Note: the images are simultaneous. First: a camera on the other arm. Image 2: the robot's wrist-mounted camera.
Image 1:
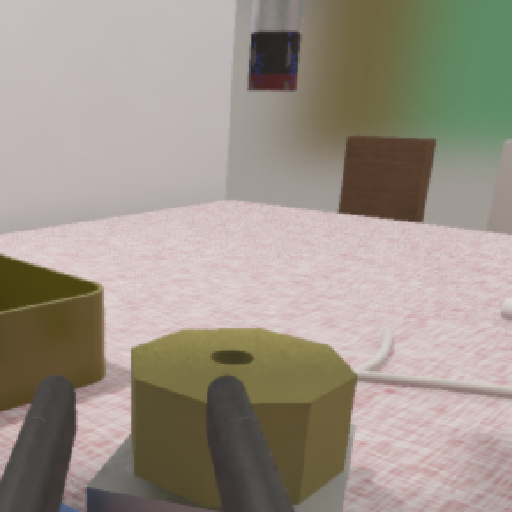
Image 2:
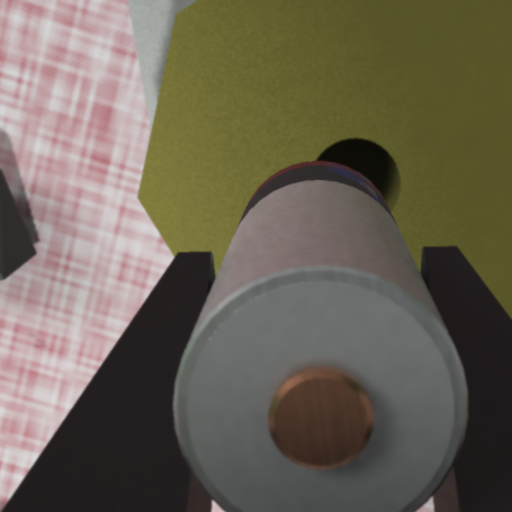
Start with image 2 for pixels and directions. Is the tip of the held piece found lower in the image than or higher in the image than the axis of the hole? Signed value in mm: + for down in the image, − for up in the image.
-5
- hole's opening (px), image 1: [232, 357]
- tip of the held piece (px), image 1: [271, 91]
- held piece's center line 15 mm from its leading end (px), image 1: [276, 33]
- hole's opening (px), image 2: [354, 184]
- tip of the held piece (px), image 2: [317, 239]
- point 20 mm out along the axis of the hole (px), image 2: [359, 201]
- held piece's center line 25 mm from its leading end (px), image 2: [318, 299]
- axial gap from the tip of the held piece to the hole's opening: 82 mm
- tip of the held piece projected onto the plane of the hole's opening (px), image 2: [315, 155]
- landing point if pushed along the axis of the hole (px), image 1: [251, 353]
